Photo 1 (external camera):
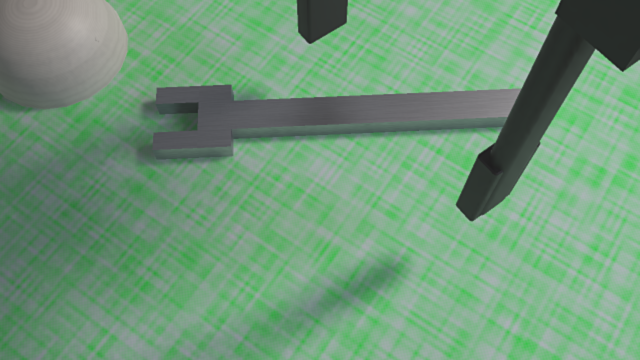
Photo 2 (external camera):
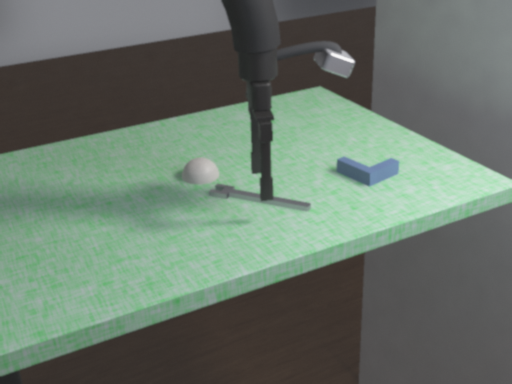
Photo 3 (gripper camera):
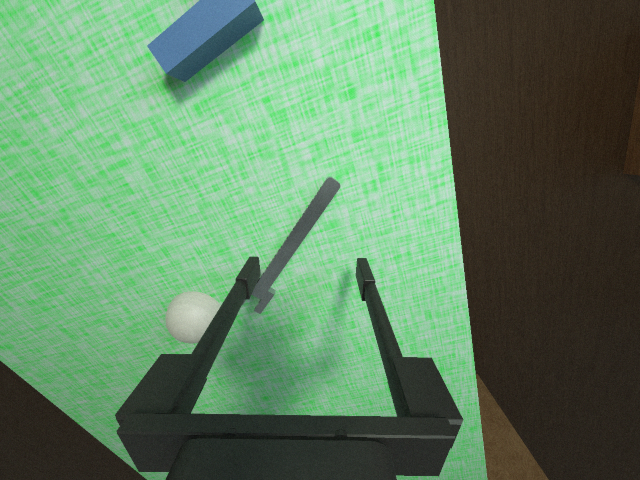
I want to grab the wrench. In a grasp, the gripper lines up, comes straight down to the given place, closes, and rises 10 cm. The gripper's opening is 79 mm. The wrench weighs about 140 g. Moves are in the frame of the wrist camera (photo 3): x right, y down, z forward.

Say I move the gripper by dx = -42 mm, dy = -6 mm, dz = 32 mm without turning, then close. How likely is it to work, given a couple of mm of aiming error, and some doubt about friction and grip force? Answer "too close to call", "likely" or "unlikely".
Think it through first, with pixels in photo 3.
Open fingertips: (225, 255) and (307, 256)
Their height above the table: 4 mm
Way in: clear.
The fingers overlap it by 4 mm from their tips.
Width at the pads: 22 mm
Once gripped, the pads press on it head-on.
Weight: about 140 g
Center of mass: (283, 255), 1 mm horizontally from the middle of where it's gripped
The pads can hold that.
Answer: likely
